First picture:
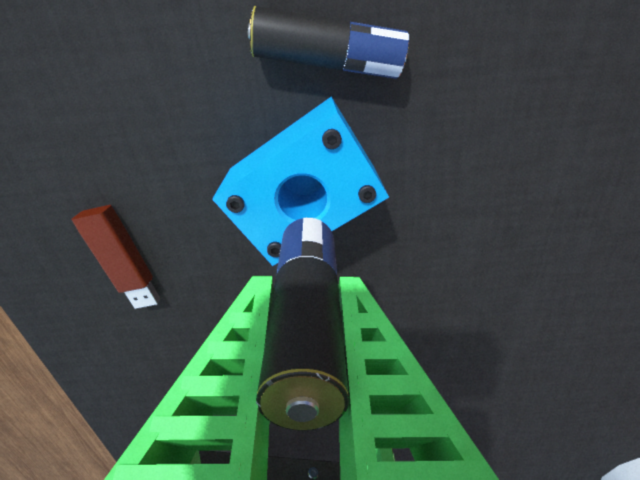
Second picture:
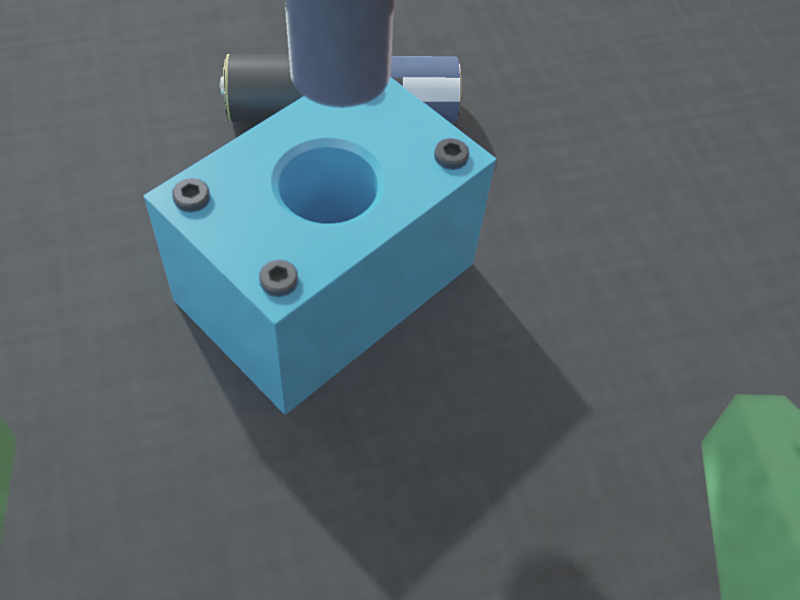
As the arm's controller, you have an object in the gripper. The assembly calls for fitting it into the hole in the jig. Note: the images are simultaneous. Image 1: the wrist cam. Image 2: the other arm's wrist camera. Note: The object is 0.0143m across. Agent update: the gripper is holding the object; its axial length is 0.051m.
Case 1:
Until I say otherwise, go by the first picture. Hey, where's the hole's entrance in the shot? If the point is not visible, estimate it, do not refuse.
(302, 200)
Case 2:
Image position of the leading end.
(308, 240)
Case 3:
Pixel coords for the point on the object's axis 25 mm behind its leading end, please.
(306, 298)
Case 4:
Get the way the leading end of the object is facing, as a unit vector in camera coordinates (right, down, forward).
[-0.01, -0.50, 0.86]
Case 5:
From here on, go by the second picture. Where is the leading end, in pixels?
(341, 73)
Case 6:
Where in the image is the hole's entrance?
(328, 180)
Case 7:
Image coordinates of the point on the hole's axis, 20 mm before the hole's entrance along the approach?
(327, 92)
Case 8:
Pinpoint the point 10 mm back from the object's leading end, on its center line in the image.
(340, 17)
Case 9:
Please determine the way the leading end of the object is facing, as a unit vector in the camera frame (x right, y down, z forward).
[-0.04, 0.54, 0.84]
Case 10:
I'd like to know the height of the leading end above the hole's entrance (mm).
24.5
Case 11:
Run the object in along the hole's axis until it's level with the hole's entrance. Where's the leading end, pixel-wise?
(340, 184)
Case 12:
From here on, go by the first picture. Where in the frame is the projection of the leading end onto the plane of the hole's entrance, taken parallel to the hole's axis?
(308, 203)
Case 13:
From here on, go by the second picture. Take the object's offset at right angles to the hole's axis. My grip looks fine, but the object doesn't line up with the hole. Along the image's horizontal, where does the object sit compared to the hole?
To the right of it.
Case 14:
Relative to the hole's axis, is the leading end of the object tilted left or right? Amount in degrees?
1° right
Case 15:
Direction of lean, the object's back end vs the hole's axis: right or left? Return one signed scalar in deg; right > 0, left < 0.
-1
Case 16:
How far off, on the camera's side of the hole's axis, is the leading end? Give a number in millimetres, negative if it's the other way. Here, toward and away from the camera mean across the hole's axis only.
0.9
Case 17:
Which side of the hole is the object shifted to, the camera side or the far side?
The camera side, 0.9 mm.
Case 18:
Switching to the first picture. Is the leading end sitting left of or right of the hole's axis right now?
Right
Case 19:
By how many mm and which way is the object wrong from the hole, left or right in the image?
2.0 mm right
